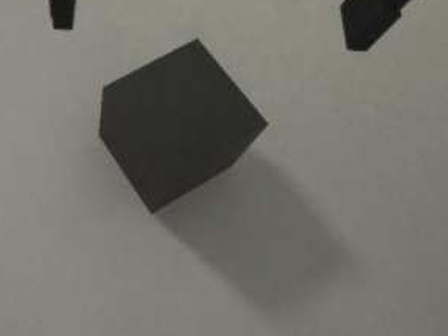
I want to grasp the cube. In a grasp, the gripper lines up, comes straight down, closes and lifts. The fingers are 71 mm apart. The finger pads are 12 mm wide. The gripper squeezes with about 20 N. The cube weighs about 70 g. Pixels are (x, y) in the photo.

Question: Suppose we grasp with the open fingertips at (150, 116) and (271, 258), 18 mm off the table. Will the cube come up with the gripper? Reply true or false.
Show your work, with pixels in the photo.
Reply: Way in: a finger hits the cube at (137, 87).
Answer: false
